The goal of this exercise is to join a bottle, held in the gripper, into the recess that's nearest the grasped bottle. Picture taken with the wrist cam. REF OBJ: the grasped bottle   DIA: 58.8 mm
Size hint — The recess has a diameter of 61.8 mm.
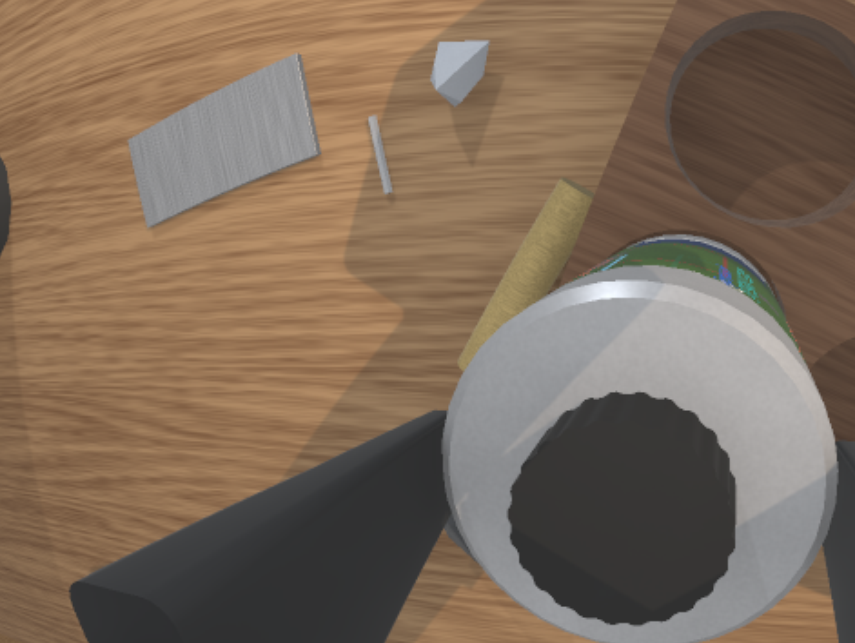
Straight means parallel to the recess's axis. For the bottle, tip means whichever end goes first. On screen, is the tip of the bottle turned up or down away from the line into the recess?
down
